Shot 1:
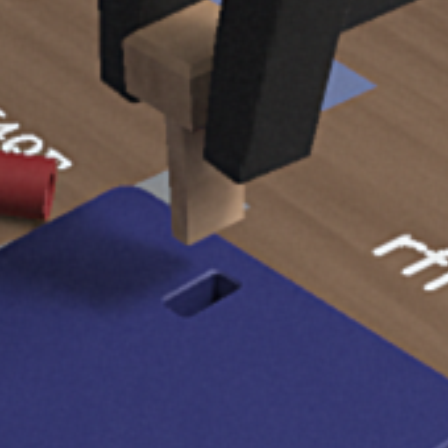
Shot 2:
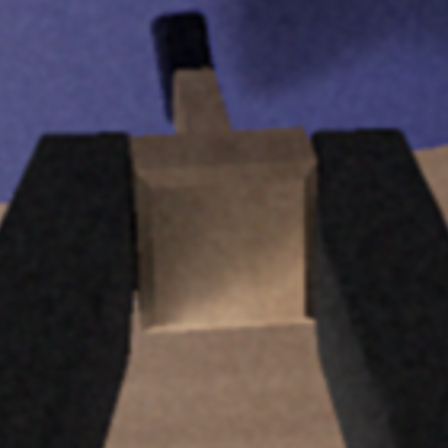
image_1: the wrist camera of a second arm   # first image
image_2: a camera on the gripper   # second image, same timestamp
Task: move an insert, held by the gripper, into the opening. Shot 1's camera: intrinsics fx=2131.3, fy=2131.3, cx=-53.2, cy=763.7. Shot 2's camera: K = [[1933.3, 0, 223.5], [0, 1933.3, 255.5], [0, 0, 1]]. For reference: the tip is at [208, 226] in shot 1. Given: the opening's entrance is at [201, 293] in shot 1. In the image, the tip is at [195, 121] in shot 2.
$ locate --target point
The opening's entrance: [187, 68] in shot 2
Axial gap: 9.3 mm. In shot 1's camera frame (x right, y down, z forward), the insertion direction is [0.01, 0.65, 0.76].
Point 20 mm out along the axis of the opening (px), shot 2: [184, 173]
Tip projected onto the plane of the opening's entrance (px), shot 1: [202, 288]
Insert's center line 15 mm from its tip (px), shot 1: [203, 117]
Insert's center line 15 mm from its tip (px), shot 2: [213, 192]
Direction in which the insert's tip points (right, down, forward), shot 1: [0.13, 0.68, 0.72]
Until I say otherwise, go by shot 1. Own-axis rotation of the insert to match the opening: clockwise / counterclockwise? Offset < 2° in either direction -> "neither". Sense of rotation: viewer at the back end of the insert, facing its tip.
Counterclockwise
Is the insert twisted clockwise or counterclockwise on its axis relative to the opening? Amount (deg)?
Clockwise, 7°
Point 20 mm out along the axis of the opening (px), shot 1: [215, 155]
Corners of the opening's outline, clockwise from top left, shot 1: [160, 301], [217, 269], [242, 285], [185, 317]
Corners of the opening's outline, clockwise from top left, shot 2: [152, 17], [204, 10], [221, 117], [170, 124]
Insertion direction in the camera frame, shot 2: [0.00, -0.49, 0.87]
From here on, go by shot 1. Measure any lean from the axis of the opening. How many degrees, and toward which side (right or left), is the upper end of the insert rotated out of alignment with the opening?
7° to the left
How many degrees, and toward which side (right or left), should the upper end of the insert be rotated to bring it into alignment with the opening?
7° to the right
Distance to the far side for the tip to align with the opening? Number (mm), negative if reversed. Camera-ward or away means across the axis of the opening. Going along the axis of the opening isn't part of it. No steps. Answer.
-1.0
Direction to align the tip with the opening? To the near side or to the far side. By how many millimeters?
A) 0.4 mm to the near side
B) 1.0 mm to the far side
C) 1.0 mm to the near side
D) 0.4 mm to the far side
C
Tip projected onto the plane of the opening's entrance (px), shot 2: [196, 75]
